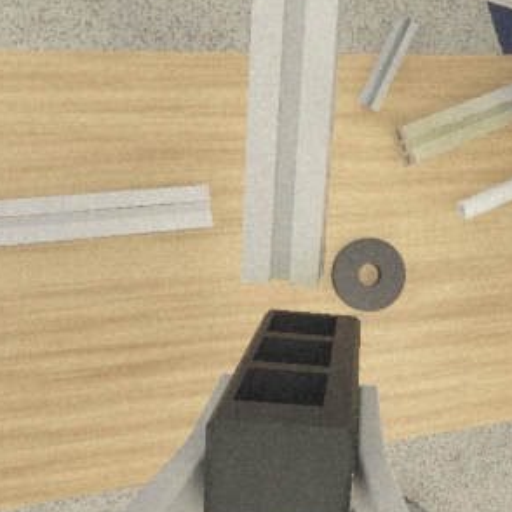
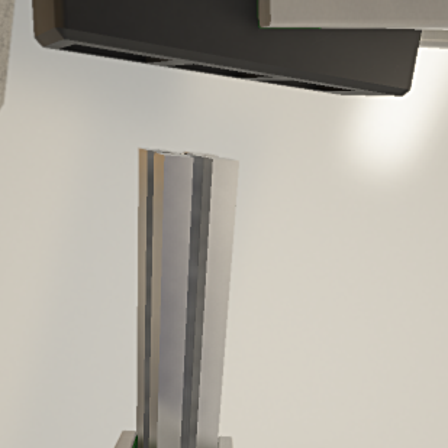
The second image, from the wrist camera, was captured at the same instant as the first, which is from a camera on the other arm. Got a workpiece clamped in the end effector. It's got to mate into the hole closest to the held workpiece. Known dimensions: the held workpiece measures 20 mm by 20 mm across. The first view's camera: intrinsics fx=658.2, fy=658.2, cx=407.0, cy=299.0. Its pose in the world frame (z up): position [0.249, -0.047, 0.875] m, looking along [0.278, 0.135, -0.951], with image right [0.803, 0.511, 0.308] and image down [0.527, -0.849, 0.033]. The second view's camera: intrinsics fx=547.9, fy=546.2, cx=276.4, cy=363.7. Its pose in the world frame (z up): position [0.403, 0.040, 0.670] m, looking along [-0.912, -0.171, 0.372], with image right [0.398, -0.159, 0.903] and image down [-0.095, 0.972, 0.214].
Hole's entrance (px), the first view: (295, 350)
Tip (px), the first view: (284, 276)
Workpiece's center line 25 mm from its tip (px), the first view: (289, 185)
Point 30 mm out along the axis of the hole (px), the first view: (301, 244)
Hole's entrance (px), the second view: (218, 71)
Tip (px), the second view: (188, 154)
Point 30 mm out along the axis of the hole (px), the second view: (210, 197)
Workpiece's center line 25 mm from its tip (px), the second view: (184, 249)
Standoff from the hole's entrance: 19.8 mm
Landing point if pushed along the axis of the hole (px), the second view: (191, 68)
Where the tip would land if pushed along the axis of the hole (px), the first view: (280, 343)

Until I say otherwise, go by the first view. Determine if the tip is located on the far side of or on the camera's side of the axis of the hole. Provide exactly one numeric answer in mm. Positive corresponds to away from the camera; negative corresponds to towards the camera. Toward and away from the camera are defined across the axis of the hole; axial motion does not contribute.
5.5

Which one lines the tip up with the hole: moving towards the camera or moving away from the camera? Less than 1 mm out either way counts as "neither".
Towards

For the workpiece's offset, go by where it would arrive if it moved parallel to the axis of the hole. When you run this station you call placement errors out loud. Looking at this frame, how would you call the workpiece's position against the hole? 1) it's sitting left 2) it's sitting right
1

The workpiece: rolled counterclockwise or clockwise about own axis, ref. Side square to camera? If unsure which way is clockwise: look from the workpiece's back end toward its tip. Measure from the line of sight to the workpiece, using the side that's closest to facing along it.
Clockwise

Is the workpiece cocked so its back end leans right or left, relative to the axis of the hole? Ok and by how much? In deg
0°
